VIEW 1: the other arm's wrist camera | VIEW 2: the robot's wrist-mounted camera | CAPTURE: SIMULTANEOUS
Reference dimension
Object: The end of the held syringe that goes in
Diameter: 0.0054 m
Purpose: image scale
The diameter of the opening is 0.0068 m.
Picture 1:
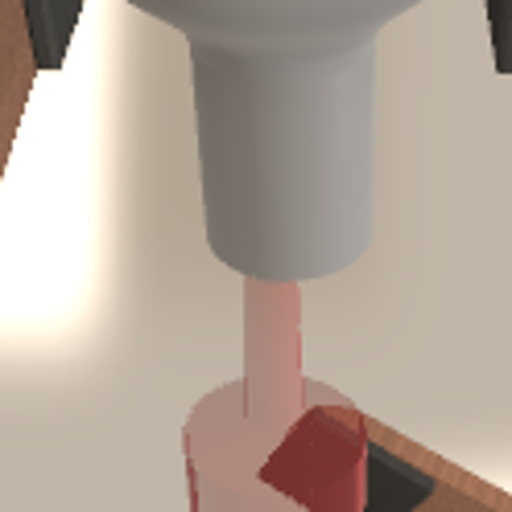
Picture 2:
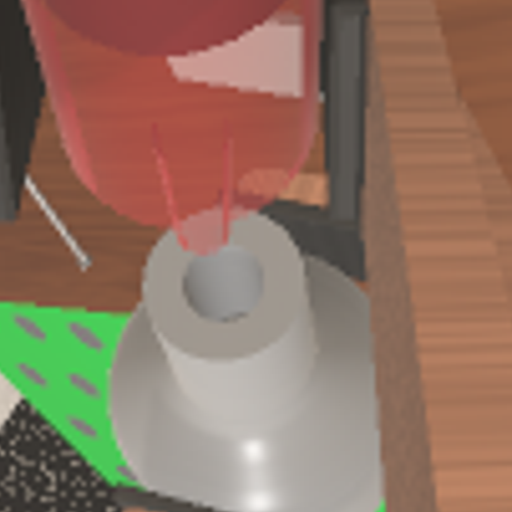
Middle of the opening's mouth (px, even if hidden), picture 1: [289, 227]
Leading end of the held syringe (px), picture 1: [271, 269]
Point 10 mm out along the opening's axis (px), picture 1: [293, 318]
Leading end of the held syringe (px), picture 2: [203, 229]
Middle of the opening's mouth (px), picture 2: [223, 282]
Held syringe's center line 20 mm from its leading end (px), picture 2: [188, 108]
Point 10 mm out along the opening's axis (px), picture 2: [209, 234]
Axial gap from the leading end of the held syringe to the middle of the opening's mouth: 6 mm
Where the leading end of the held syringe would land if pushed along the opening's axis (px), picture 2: [211, 257]
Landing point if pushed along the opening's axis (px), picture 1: [268, 215]
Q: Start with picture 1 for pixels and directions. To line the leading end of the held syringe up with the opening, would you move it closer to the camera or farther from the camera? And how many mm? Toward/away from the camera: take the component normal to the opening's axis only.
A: 2 mm closer
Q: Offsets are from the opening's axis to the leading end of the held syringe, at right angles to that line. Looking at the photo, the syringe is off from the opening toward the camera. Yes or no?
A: No
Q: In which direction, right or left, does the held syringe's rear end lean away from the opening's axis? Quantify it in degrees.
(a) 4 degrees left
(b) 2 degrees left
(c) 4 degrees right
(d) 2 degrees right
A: b
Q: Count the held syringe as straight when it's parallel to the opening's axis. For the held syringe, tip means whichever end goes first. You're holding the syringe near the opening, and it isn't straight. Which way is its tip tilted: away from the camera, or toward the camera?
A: away
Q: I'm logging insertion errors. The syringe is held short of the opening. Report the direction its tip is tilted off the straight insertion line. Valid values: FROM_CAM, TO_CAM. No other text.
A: FROM_CAM
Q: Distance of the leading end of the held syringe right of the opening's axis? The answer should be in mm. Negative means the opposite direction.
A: -2
